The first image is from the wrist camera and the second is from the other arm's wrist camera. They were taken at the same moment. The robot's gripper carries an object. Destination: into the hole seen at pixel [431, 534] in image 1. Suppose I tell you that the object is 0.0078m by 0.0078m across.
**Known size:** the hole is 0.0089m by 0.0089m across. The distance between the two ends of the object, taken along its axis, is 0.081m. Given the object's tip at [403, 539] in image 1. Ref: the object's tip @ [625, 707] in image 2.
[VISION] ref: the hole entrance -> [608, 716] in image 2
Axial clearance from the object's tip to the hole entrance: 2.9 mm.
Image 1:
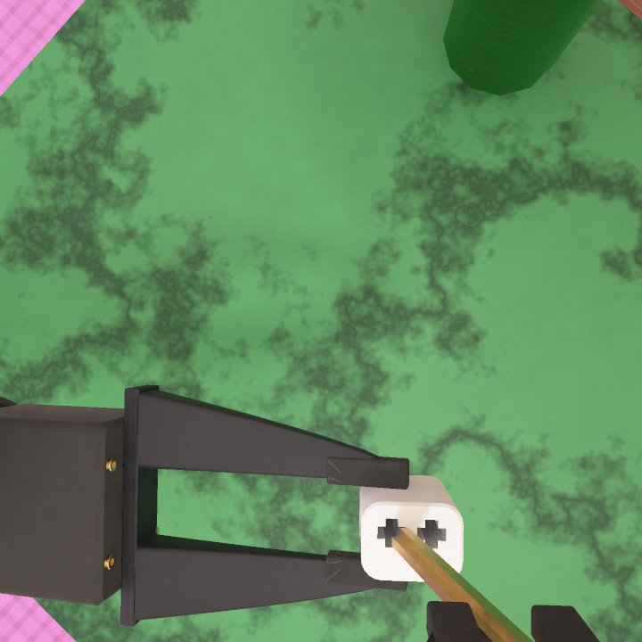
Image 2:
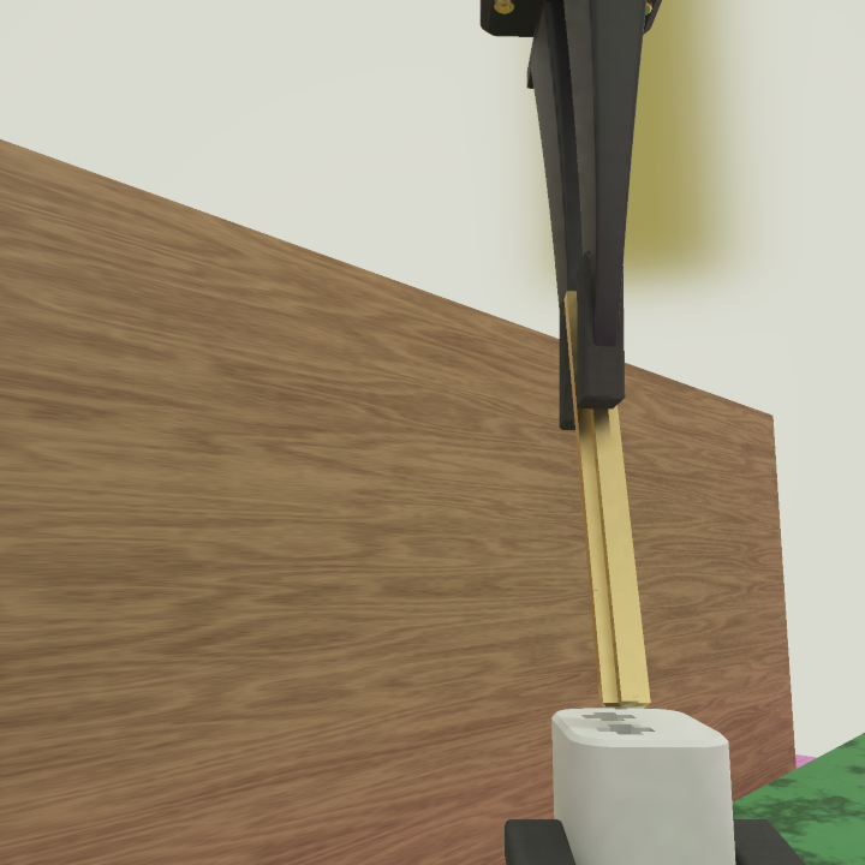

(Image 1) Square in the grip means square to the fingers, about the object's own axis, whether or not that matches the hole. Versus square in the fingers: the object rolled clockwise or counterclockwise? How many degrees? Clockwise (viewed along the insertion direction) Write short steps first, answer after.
Across its tip, its midline runs from [393, 540] to [413, 538]
Square in the fingers, that would run from [393, 540] to [413, 539]
So it's rolled about 1° counterclockwise
So: 1° counterclockwise

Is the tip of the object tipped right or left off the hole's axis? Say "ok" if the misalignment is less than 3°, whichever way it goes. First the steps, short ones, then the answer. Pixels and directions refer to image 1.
Tip at [403, 539]
50 mm back along its center line: [478, 614]
If it were straight, that would be at [422, 617]
The difference has a component of 53.7 px right
At about 4.47 px/mm, that's 53.7 / 4.47 = 12.0 mm
Its rear end leans asin(12.0 / 50) = 14° that way, so its tip points left
So: Left

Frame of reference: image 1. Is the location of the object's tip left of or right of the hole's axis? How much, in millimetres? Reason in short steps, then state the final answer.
Tip at [403, 539], hole at [431, 534]
Gap along the axis ≈ 2.9 mm
Pushed straight in, it lands at [402, 536]
Its miss has a component of 28.3 px left
Scale that way ≈ 3.24 px/mm
Offset = 28.3 / 3.24 = 8.7 mm
So: 8.7 mm left
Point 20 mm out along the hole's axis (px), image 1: [441, 558]
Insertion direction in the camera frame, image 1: [0.05, 0.01, 1.00]
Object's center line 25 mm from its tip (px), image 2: [610, 558]
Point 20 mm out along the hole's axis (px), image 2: [604, 599]
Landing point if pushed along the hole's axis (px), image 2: [626, 725]
